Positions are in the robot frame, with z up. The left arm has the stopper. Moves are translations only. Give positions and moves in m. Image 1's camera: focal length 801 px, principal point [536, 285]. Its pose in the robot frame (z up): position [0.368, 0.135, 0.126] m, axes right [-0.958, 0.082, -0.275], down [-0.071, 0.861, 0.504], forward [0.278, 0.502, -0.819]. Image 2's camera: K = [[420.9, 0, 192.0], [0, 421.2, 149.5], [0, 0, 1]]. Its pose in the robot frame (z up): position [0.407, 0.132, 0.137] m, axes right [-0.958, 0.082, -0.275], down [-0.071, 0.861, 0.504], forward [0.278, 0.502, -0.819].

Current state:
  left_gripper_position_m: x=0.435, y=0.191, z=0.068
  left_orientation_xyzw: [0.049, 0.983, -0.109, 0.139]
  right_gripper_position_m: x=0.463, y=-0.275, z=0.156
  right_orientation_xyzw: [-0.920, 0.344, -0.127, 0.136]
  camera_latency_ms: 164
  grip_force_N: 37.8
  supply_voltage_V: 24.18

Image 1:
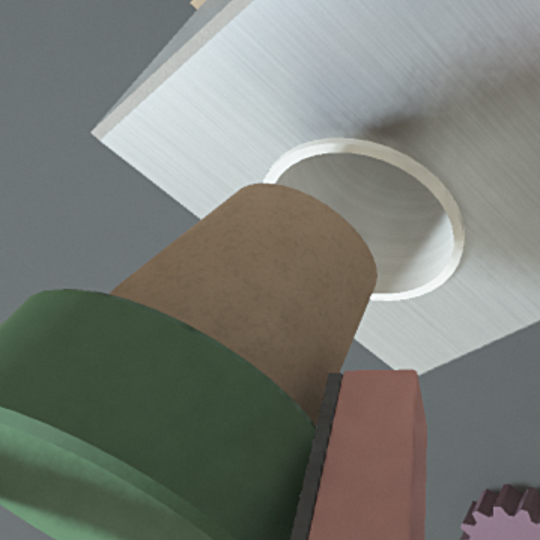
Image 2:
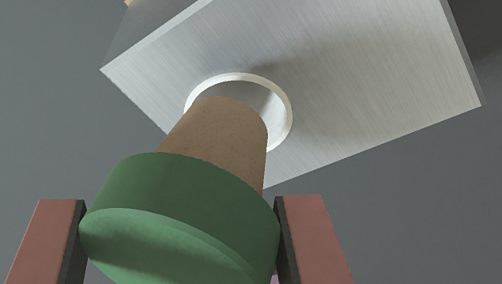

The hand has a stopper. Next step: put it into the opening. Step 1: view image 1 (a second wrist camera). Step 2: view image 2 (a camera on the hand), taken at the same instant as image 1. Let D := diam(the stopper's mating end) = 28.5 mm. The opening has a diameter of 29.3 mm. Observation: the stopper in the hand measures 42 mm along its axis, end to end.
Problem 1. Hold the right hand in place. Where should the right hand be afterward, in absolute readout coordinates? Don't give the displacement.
x=0.463, y=-0.275, z=0.156
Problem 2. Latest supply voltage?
24.18 V
